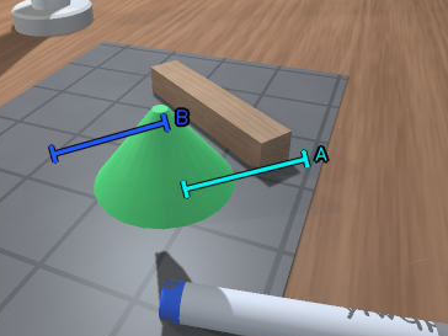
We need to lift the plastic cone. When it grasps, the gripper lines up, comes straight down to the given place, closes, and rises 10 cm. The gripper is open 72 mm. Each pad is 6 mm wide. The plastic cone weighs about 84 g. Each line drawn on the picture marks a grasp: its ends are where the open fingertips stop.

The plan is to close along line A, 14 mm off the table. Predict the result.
A finger hits the plastic cone on the way in.
